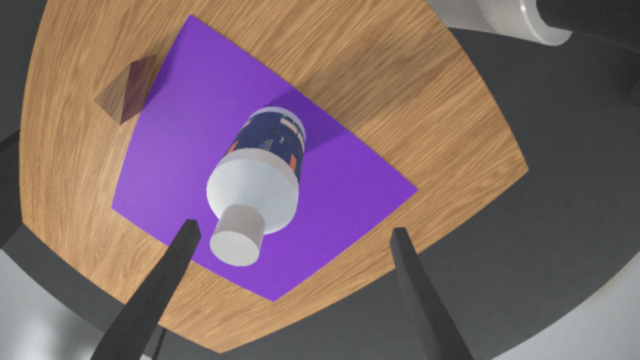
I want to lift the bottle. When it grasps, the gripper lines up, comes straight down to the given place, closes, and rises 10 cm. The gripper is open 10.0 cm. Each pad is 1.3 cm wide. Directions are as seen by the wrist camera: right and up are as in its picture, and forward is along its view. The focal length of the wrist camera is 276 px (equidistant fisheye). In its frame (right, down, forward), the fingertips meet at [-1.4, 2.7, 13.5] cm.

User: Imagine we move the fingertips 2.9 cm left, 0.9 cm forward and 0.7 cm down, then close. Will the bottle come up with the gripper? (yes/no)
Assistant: yes

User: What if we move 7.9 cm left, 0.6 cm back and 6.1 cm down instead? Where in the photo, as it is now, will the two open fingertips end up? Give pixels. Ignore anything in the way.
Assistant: [104, 311] and [243, 343]

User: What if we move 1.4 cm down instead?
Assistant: [201, 253] and [390, 261]

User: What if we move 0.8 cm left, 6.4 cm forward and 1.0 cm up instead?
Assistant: [225, 200] and [359, 205]

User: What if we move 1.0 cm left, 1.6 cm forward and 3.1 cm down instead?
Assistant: [199, 272] and [364, 281]

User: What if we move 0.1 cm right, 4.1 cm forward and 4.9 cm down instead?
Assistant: [230, 286] and [374, 292]

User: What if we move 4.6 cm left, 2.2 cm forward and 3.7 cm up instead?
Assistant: [152, 162] and [303, 165]

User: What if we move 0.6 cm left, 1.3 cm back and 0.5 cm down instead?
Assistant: [178, 242] and [384, 252]

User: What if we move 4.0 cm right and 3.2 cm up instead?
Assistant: [271, 166] and [460, 173]
